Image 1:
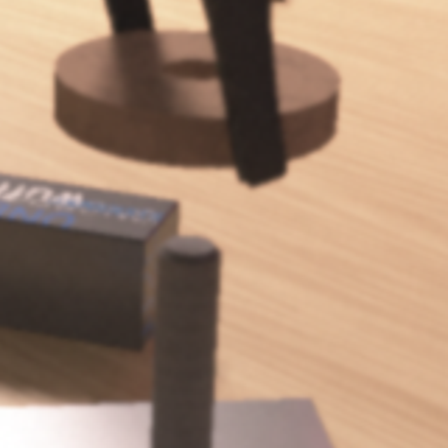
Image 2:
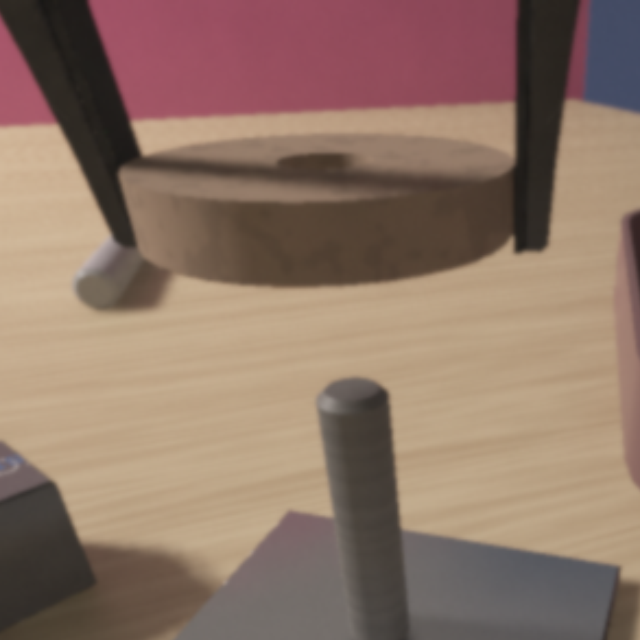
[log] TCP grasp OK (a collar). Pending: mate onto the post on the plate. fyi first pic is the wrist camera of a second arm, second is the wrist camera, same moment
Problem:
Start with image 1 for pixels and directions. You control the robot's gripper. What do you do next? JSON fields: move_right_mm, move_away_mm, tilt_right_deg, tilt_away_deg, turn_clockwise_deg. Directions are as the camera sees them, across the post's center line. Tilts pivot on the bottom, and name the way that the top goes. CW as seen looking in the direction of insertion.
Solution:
{"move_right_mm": 0.1, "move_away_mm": 0.2, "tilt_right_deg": 0, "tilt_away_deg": 0, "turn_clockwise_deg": 0}
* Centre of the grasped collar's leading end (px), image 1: [195, 119]
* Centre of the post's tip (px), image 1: [190, 244]
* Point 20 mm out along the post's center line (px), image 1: [196, 110]
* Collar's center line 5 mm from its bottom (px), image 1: [196, 84]
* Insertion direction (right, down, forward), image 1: [-0.04, 0.97, 0.24]
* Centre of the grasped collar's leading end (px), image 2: [333, 232]
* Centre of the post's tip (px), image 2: [351, 388]
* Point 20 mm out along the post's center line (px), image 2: [331, 220]
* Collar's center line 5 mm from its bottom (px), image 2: [327, 183]
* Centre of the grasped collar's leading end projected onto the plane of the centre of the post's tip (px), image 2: [352, 389]
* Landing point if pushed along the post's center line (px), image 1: [189, 244]
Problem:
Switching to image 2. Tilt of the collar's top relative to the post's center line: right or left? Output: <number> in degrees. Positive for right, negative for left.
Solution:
0
